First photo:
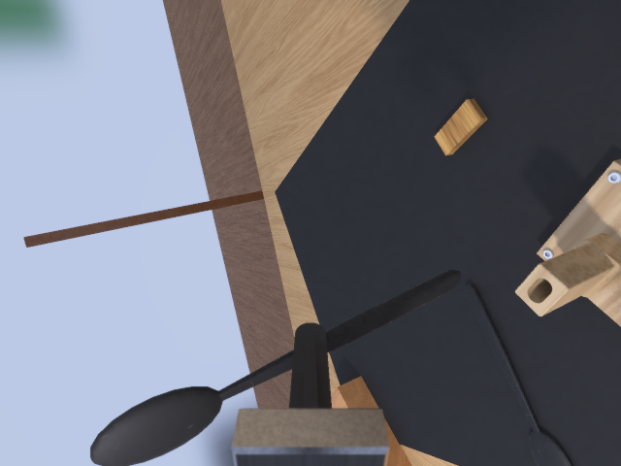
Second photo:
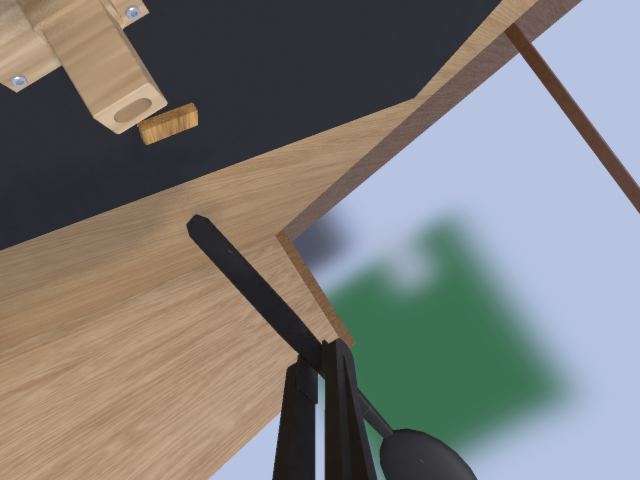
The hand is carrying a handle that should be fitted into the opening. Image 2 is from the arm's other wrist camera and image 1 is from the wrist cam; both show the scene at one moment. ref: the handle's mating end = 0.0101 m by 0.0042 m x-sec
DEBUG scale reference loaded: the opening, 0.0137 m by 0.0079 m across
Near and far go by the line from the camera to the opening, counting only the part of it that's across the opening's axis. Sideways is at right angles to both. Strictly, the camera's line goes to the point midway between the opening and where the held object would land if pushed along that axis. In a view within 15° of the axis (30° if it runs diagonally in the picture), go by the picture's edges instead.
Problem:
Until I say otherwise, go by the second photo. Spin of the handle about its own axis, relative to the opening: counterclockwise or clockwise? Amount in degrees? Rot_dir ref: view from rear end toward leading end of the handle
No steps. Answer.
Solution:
Counterclockwise, 17°
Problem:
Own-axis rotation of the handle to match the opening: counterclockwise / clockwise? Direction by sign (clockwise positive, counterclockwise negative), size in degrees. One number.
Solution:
17
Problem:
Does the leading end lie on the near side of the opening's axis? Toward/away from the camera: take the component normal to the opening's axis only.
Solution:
No
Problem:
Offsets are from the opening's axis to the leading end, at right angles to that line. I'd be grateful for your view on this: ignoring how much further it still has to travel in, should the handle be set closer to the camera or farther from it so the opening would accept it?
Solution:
closer
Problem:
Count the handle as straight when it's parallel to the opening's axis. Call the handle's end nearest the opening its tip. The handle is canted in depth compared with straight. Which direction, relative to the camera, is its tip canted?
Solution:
Away from the camera
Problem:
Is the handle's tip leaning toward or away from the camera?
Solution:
It's leaning away from the camera.
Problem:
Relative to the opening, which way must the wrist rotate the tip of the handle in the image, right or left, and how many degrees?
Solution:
Right, 11 degrees
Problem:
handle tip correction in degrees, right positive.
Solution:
11
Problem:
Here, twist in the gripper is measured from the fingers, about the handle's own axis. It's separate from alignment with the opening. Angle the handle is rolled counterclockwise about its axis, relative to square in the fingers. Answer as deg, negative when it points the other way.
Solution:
-1
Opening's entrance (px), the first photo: [539, 290]
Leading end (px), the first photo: [458, 276]
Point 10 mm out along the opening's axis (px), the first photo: [525, 297]
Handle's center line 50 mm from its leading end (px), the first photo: [356, 327]
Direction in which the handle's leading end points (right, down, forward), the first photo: [0.89, -0.36, 0.28]
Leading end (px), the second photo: [191, 219]
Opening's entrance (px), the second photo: [133, 110]
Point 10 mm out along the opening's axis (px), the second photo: [147, 134]
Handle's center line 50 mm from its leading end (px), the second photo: [282, 318]
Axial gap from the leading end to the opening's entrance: 37.2 mm
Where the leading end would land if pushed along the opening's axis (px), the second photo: [142, 139]
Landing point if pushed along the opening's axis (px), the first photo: [515, 253]
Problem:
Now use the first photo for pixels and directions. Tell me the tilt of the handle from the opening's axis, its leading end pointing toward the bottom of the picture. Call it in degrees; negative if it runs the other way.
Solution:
-4
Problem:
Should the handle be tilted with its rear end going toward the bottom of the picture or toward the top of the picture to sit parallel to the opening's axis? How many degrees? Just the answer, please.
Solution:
Up, 4°
